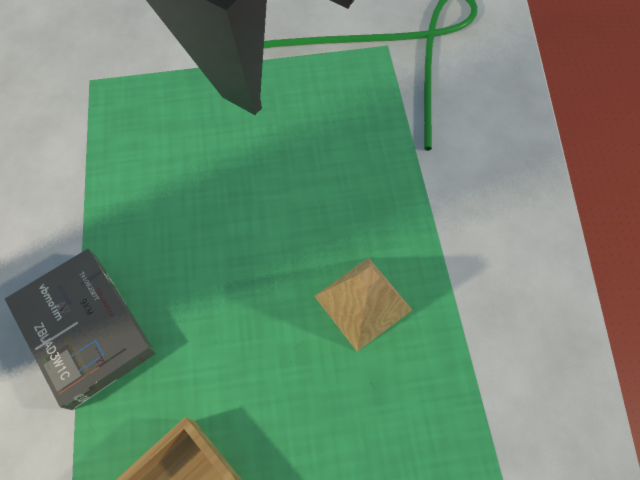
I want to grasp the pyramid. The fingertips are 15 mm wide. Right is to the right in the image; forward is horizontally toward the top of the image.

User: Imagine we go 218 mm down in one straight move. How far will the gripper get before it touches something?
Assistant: About 209 mm
